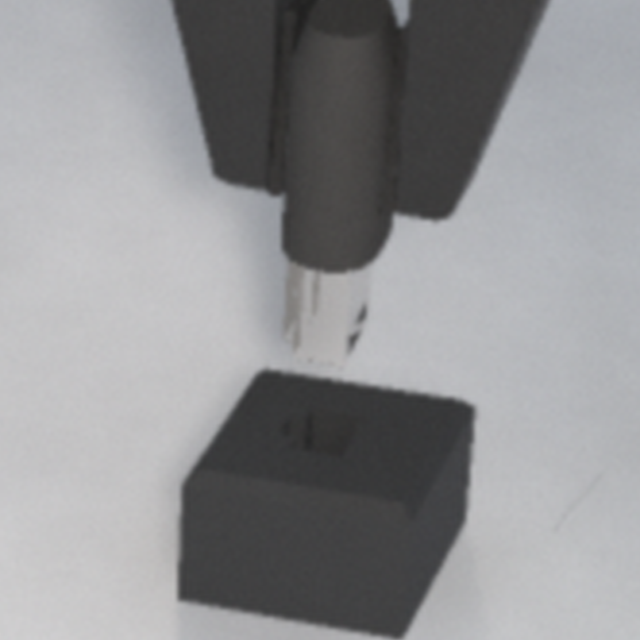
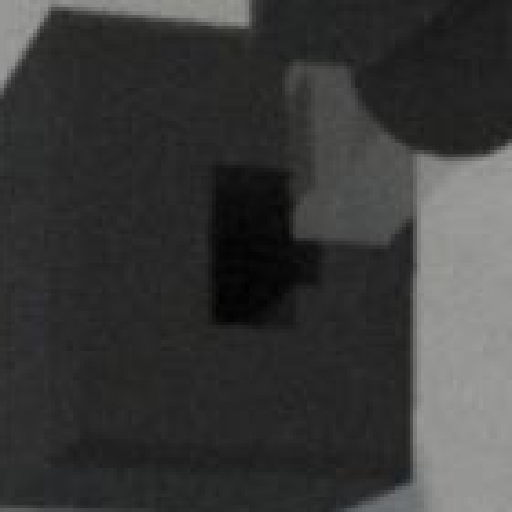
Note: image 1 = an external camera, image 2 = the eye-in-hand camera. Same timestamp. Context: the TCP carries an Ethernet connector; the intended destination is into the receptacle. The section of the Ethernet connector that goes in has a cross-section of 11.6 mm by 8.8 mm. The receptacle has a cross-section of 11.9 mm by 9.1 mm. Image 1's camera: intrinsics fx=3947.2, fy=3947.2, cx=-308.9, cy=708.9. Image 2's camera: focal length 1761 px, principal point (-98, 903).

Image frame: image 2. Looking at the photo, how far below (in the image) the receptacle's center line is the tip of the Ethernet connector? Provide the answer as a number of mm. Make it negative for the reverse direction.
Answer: -1.2
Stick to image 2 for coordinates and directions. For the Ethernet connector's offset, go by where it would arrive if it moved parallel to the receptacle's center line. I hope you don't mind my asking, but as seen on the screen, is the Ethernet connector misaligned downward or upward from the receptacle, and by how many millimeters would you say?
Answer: Upward, 1.2 mm
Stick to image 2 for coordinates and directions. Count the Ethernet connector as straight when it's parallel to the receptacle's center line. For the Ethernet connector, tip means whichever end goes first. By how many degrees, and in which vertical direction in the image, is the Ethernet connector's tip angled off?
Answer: 8° down
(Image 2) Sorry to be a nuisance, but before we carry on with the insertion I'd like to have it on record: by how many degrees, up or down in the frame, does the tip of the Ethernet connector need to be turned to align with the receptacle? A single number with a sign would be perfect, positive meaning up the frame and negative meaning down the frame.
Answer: +8°
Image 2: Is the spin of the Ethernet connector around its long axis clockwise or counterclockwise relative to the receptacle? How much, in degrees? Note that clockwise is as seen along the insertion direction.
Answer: 0°
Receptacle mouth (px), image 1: (327, 431)
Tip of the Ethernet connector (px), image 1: (330, 339)
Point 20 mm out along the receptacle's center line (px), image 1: (336, 289)
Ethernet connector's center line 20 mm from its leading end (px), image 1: (338, 204)
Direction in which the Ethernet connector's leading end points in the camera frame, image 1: [0.05, 0.77, 0.63]
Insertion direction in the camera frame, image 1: [0.03, 0.85, 0.52]
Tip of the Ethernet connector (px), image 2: (334, 161)
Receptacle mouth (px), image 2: (254, 246)
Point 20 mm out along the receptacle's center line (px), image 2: (378, 141)
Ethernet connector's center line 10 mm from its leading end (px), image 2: (400, 77)
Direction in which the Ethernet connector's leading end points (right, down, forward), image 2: [-0.17, 0.11, 0.98]
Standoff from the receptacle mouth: 13.6 mm
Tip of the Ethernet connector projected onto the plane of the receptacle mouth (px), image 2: (254, 231)
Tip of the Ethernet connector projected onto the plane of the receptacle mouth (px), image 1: (324, 435)
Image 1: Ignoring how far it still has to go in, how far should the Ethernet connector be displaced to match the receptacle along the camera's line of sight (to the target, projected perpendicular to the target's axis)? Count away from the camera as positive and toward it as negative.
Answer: +1.1 mm
